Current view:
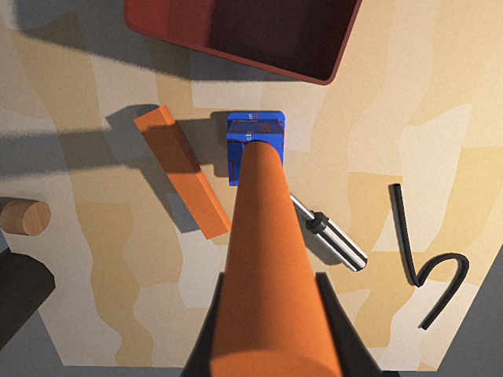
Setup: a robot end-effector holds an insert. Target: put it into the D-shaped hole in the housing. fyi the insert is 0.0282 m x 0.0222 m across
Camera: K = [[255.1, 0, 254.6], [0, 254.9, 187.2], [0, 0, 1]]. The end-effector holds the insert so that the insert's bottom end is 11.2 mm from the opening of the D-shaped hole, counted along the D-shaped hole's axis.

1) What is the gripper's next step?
Move the insert 1.2 mm left and 1.7 mm farther from the camera. Then push it straight in.
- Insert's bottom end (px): (257, 164)
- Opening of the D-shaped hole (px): (255, 161)
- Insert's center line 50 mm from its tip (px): (258, 202)
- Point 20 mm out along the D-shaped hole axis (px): (255, 172)
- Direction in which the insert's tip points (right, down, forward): [0.00, -0.41, 0.91]
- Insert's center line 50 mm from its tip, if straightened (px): (258, 202)
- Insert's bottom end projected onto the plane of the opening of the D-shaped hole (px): (257, 158)
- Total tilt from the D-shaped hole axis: 0°
